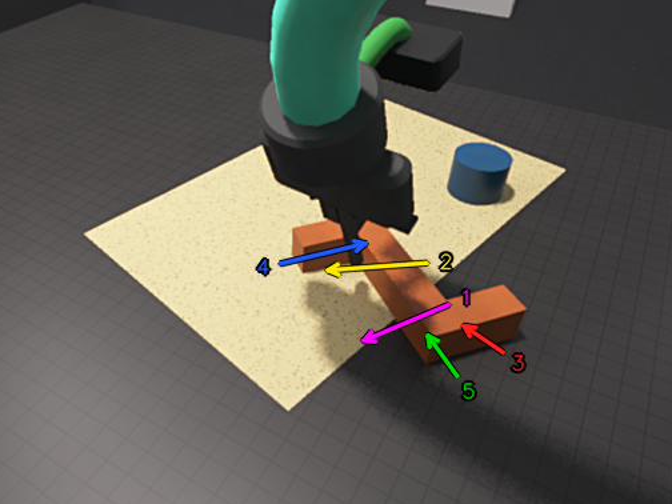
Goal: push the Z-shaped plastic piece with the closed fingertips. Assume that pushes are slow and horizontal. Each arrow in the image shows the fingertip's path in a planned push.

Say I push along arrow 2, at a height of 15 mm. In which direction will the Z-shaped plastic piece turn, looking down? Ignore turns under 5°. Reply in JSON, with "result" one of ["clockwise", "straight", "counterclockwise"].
{"result": "counterclockwise"}

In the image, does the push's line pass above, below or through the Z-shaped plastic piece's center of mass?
Above it

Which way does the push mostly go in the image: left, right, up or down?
left

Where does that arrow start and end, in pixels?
From [427, 262] to [327, 270]
